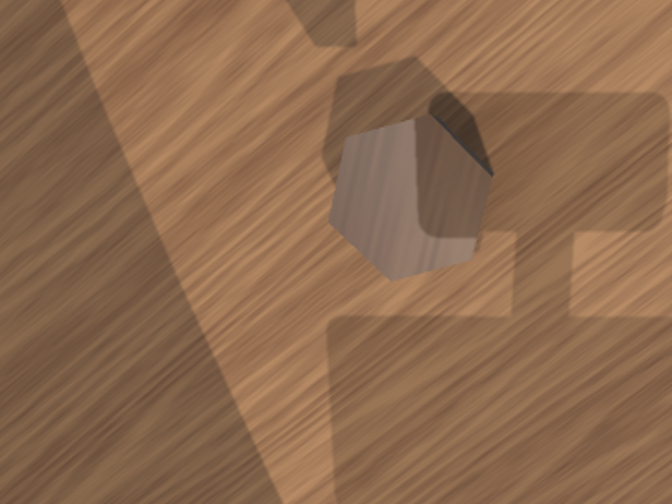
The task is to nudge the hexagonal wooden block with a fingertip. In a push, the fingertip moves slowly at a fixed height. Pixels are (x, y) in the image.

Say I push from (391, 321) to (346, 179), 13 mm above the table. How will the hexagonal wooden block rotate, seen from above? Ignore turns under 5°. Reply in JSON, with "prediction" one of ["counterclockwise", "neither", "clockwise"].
{"prediction": "clockwise"}
